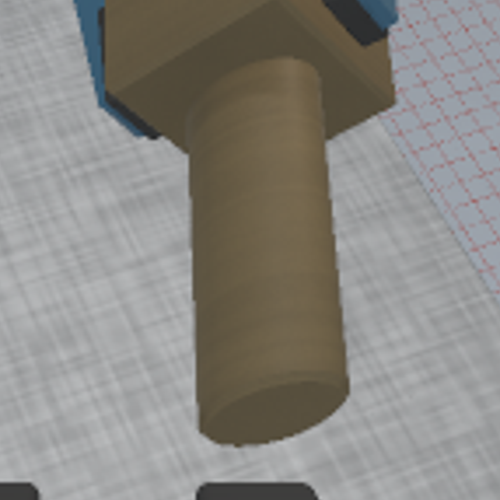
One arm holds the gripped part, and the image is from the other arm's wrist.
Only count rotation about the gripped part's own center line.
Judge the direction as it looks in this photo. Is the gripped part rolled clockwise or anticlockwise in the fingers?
anticlockwise

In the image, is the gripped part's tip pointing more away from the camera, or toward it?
toward
